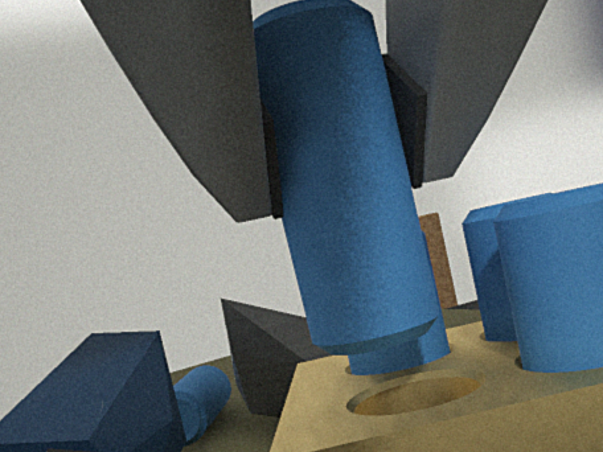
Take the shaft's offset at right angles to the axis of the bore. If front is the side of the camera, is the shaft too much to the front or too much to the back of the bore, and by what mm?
Too much to the front, 1.4 mm.
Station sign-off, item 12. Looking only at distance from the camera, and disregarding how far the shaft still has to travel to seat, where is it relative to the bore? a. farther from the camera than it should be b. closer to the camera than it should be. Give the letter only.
b
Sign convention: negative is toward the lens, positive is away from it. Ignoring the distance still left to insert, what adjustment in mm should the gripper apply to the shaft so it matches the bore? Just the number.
1.4
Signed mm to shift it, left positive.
-3.5 mm
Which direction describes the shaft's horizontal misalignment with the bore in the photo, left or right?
Left
